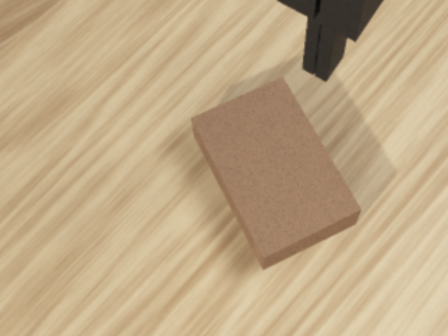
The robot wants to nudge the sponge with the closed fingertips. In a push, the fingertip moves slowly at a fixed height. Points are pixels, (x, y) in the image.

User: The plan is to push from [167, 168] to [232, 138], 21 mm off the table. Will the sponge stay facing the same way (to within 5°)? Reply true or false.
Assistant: false
